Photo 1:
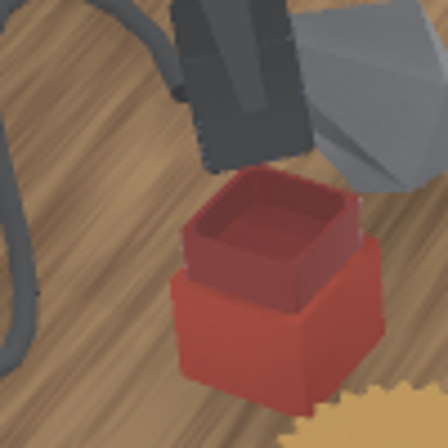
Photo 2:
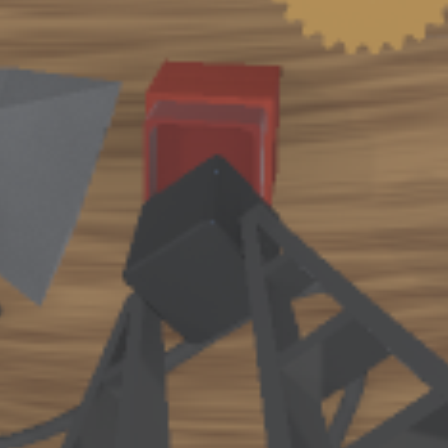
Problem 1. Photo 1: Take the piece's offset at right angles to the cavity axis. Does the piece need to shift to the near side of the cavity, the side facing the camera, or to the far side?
far

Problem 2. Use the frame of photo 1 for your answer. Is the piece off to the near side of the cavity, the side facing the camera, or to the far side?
near

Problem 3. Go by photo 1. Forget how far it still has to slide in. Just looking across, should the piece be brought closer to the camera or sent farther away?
farther away

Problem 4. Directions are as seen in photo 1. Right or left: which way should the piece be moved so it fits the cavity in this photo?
right

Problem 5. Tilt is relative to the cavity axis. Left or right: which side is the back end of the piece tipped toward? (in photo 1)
Left

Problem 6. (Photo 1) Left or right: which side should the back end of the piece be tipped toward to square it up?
Right
